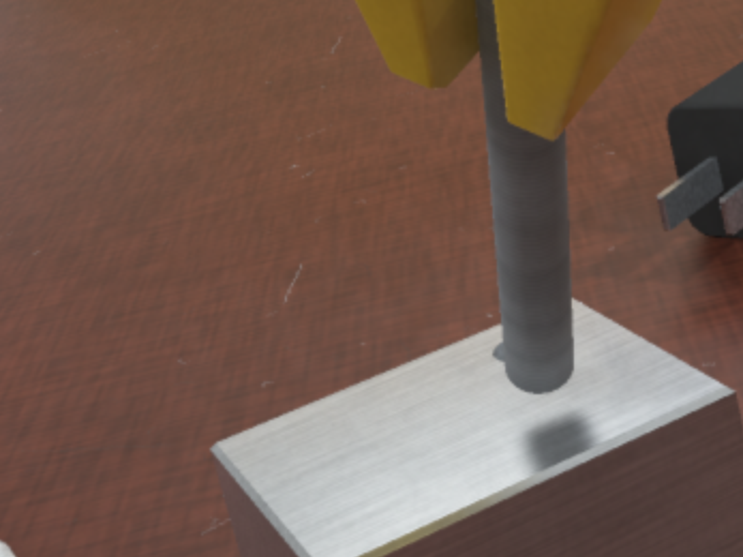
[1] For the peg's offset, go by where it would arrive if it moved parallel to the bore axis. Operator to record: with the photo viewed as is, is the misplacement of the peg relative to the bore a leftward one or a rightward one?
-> Rightward
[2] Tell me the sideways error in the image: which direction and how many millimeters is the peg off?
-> Right, 0.9 mm
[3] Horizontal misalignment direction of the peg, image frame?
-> right
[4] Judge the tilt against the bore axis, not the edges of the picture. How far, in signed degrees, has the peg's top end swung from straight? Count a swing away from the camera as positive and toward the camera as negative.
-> -30°
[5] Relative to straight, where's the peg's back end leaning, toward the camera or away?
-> It's leaning toward the camera.
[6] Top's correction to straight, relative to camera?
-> 30° away from the camera.
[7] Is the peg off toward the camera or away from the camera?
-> toward the camera
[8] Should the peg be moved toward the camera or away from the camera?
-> away from the camera
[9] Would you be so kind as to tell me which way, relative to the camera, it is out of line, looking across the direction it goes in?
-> Toward the camera
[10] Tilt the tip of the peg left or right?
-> Right
